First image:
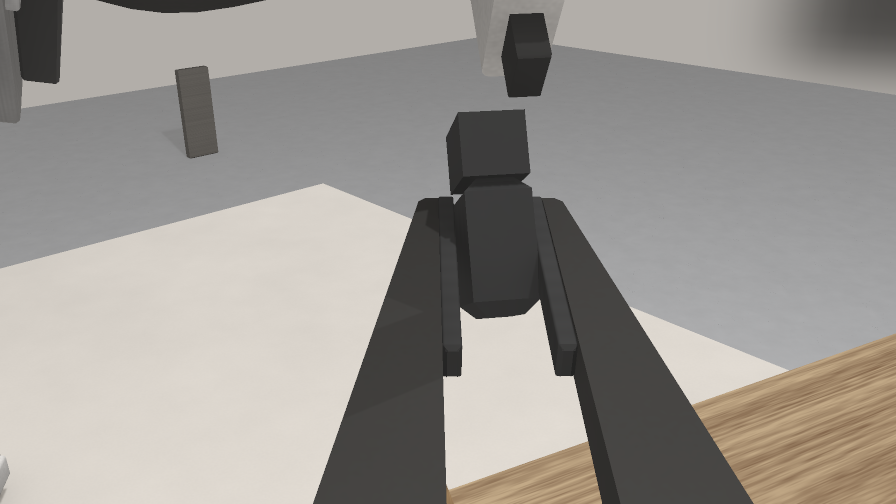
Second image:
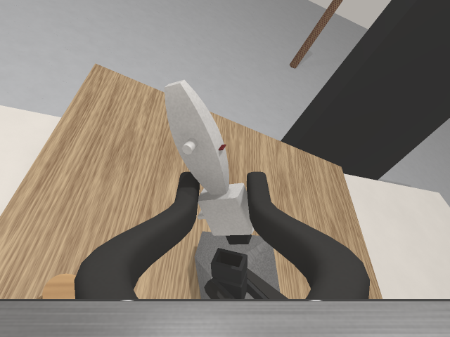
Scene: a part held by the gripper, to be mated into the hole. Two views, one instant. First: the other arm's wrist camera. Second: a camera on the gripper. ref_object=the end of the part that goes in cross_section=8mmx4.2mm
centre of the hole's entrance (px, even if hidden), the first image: (483, 124)
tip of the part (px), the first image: (529, 78)
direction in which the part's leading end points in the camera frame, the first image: [0.11, 0.90, -0.43]
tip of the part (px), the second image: (240, 240)
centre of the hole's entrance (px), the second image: (229, 259)
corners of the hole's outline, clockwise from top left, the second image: (220, 251), (243, 256), (239, 267), (215, 261)
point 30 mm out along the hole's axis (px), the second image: (227, 196)
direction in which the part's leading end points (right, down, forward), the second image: [0.33, 0.83, 0.44]
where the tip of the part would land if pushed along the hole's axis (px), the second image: (240, 249)
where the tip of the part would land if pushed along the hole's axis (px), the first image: (533, 115)
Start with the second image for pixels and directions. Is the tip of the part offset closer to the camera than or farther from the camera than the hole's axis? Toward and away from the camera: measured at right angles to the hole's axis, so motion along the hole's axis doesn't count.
farther
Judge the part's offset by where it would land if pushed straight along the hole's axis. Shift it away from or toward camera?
Toward
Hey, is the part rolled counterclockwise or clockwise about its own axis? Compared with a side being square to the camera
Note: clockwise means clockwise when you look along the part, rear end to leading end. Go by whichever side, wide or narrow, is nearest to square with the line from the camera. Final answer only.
clockwise
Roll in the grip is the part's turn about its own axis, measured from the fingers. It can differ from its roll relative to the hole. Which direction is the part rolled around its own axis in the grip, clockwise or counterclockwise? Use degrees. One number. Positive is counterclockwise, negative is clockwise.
-21
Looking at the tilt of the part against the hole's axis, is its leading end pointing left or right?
right
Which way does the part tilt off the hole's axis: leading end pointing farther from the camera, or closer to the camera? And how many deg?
closer, 6°
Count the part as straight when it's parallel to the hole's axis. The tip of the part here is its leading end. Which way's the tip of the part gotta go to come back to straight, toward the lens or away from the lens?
Away
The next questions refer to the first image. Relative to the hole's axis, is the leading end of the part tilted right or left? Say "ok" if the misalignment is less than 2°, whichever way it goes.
right
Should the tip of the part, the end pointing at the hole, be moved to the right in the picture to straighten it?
No
